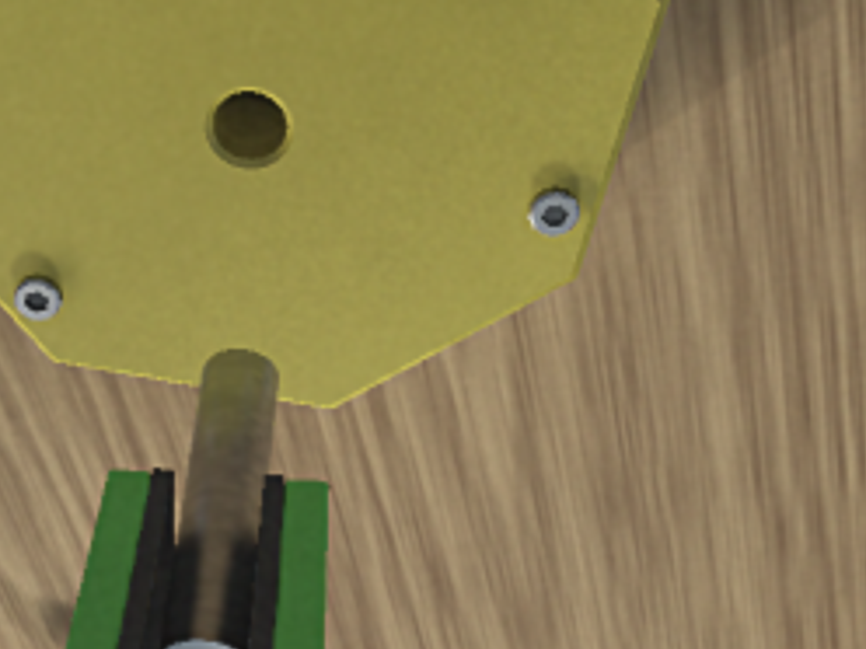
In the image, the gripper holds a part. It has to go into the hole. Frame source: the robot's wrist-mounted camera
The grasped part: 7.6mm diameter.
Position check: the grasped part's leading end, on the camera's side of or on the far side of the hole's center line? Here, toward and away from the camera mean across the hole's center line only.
far side

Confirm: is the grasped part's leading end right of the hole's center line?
yes

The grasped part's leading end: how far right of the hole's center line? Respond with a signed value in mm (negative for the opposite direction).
2.6

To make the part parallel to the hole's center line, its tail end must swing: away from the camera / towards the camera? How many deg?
towards, 10 deg

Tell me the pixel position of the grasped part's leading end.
(240, 376)

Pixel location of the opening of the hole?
(249, 128)

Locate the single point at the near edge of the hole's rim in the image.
(253, 94)

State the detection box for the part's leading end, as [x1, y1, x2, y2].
[202, 348, 279, 404]

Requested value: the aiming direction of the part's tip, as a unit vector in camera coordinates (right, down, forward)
[0.05, -0.71, 0.70]

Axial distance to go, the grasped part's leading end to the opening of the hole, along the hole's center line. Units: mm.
26.5 mm

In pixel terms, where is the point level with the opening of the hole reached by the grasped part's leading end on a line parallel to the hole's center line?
(257, 241)

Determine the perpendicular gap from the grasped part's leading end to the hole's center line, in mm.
13.6 mm
